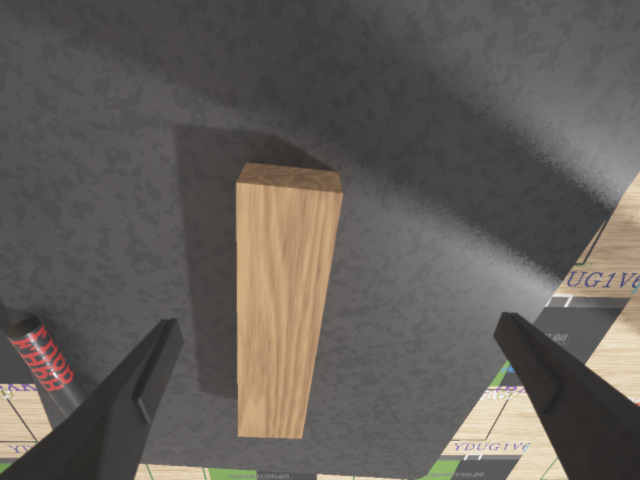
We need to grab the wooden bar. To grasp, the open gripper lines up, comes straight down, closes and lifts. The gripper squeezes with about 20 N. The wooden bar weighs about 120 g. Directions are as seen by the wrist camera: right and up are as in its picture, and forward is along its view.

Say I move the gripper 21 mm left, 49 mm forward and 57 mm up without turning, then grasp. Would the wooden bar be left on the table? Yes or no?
No

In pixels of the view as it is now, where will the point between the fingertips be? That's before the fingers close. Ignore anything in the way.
(289, 175)
